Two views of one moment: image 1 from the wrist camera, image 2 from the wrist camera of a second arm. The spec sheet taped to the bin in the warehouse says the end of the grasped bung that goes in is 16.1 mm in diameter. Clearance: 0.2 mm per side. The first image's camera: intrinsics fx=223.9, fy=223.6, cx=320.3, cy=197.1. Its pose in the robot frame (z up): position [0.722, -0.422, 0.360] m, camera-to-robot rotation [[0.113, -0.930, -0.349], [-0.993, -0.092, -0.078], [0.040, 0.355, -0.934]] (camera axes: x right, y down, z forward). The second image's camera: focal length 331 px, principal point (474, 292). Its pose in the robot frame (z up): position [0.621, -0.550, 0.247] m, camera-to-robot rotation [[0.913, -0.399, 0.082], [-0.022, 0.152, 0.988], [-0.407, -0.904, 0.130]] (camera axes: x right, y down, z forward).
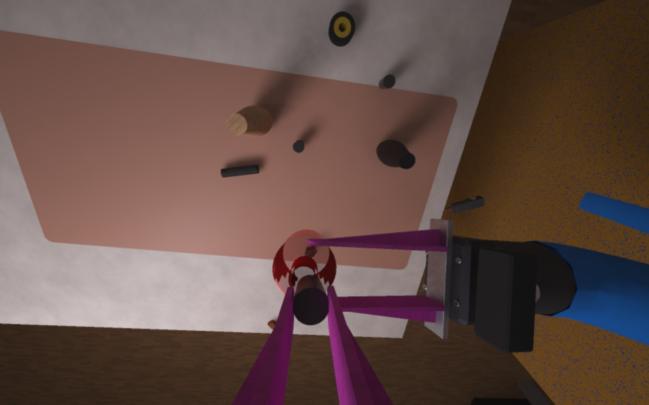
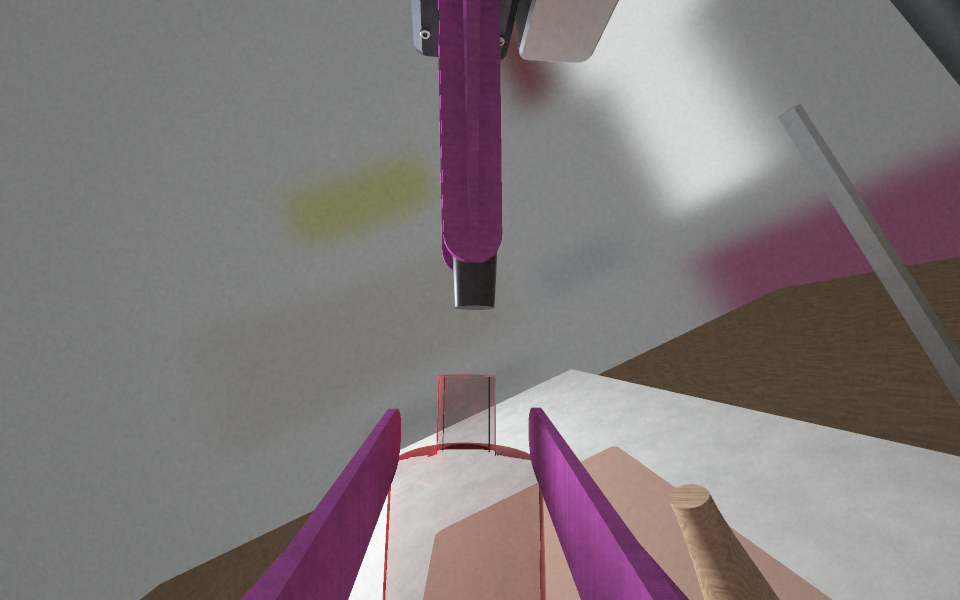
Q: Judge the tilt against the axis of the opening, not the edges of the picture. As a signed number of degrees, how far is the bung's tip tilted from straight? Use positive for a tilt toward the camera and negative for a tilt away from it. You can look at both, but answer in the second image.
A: -2°
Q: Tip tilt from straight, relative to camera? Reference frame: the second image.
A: 2° away from the camera.
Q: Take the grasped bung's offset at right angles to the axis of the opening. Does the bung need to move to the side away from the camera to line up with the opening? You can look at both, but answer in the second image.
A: Yes
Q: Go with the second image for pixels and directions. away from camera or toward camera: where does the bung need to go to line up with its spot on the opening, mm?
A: away from camera, 3.9 mm
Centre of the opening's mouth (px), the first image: (303, 278)
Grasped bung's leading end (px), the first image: (309, 287)
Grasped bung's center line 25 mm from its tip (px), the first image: (311, 306)
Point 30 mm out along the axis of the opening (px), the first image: (301, 295)
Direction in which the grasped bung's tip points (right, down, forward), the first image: [-0.08, 0.06, 0.99]
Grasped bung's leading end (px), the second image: (474, 307)
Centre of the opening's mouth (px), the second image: (467, 375)
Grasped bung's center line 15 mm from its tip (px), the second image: (474, 267)
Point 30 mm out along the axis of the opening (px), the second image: (467, 294)
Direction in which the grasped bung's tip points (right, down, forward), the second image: [-0.01, 0.99, -0.15]
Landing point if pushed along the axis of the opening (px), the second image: (473, 376)
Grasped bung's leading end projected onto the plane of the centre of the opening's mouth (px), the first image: (309, 275)
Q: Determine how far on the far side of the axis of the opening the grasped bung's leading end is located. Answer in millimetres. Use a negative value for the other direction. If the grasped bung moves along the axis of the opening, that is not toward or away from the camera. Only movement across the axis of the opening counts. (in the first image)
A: -2.2
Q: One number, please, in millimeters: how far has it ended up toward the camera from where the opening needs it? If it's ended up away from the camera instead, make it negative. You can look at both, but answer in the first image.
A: +2.2 mm
